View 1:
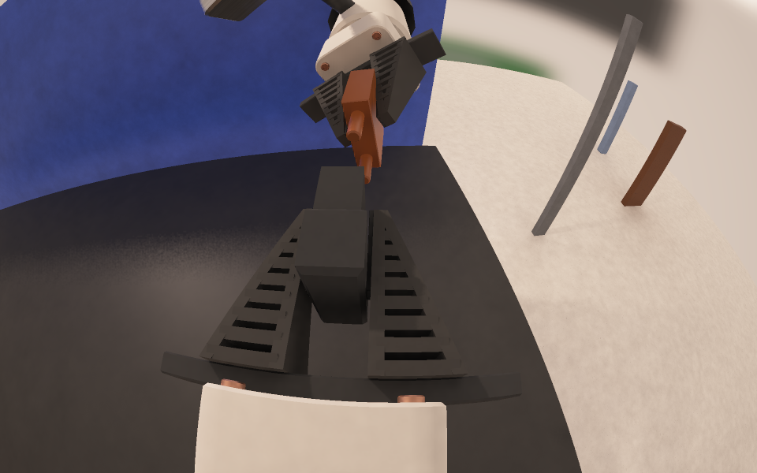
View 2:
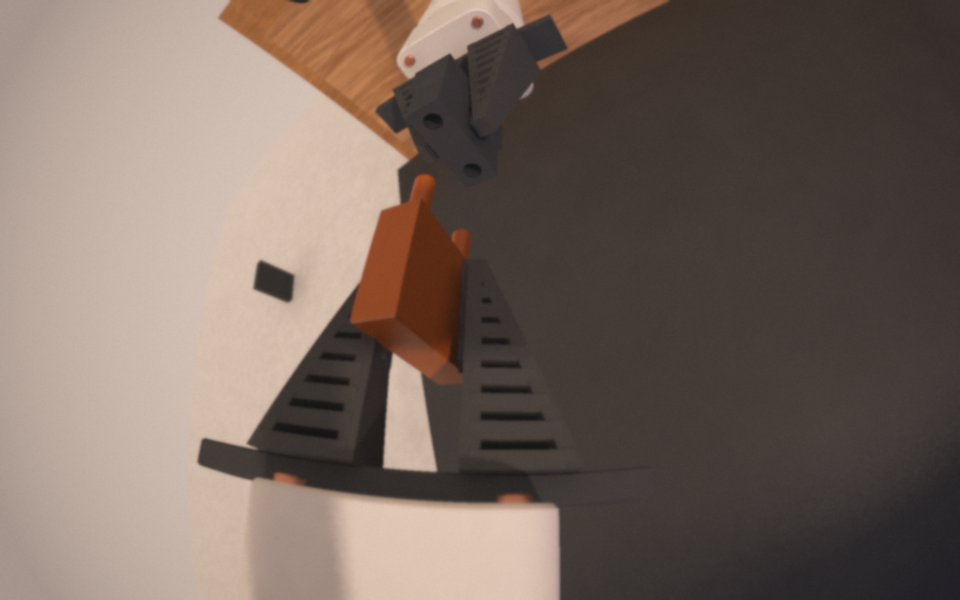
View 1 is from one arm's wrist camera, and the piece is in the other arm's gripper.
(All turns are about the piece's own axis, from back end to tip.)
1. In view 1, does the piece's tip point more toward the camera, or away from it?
Toward
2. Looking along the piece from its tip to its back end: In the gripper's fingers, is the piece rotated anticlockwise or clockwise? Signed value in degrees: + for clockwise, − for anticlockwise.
25
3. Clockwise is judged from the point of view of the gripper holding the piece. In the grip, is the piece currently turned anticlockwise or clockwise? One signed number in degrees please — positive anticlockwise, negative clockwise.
25
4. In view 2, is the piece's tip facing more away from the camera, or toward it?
Away
